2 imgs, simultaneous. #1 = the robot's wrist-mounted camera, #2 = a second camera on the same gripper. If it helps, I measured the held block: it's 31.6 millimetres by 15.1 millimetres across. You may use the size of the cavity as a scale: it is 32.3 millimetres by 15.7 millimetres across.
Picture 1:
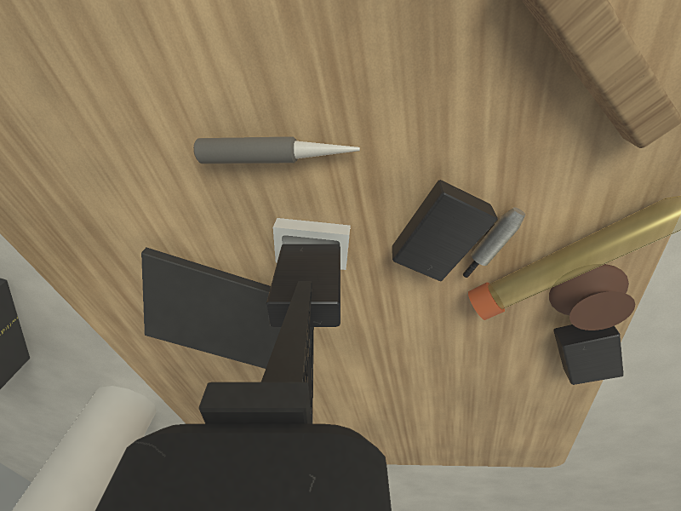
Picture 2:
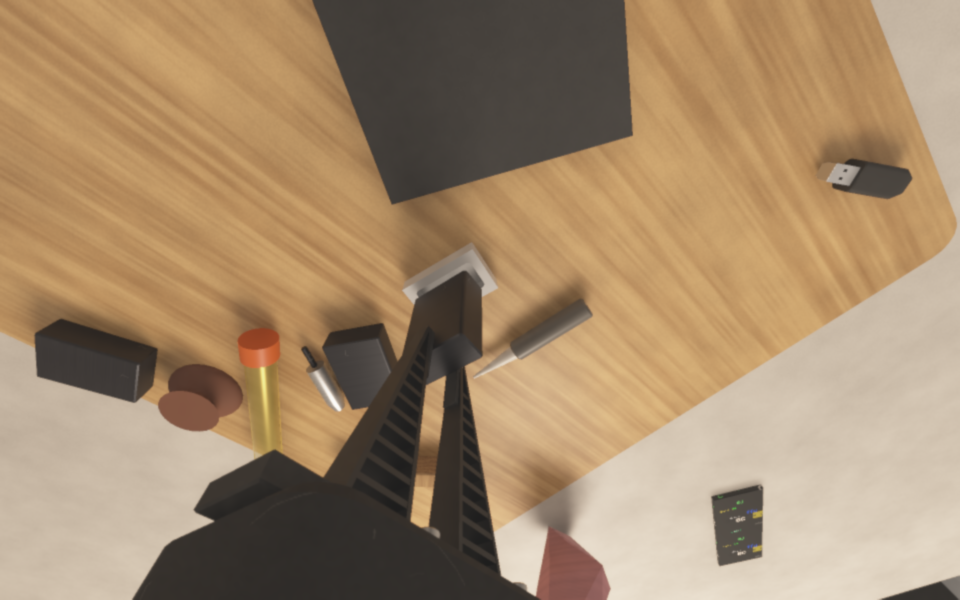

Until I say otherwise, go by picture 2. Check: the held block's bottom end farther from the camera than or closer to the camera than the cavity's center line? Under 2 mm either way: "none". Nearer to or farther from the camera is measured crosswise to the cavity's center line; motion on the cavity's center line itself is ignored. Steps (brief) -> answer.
Picture 2: leading end at (448,294), cavity at (450,289)
Picture 1: leading end at (311,254), cavity at (310,249)
Let g be the gap along the axis, d the offset away from picture 2's camera, and s the offset to the right in picture 2
s ≈ -0.9 mm
In picture 2 it looks 2.9 mm out along the axis: 0.47 g + 0.88 d = 2.9
In picture 1 it looks 2.8 mm out along the axis: 0.62 g - 0.71 d - 0.33 s = 2.8
Solving: g = 4.8 mm, d = 0.7 mm
=> none
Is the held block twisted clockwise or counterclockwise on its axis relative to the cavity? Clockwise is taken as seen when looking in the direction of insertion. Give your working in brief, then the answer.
Across its leading end, its midline runs from (424,309) to (473,280)
Matched to the cavity, that would run from (423,307) to (474,281)
So it's rolled about 4° counterclockwise
=> Counterclockwise
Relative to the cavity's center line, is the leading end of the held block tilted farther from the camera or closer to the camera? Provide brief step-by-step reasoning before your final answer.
If it were straight, the held block would be seen about 29° from end-on
It's seen about 35° from end-on
Its rear end leans 35 - 29 = 6° farther from the camera, so its leading end points closer to the camera
=> Closer
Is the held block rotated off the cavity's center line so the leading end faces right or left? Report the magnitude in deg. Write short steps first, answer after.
Leading end at (448,294)
30 mm back along its center line: (443,334)
If it were straight, that would be at (446,329)
The difference has a component of 2.2 px left
At about 2.36 px/mm, that's 2.2 / 2.36 = 0.9 mm
Its rear end leans asin(0.9 / 30) = 2° that way, so its leading end points right
=> Right, 2°
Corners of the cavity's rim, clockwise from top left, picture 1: (281,234), (340,241), (338,263), (282,257)
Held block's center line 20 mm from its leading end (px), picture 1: (308,277)
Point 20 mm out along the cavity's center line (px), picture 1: (304,272)
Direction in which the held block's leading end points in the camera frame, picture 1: [0.00, -0.57, 0.82]
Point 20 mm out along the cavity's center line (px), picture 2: (449,309)
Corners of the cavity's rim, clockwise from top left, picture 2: (414,292), (469,261), (485,285), (432,315)
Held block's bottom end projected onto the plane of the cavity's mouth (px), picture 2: (448,290)
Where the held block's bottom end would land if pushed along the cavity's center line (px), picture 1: (312,249)
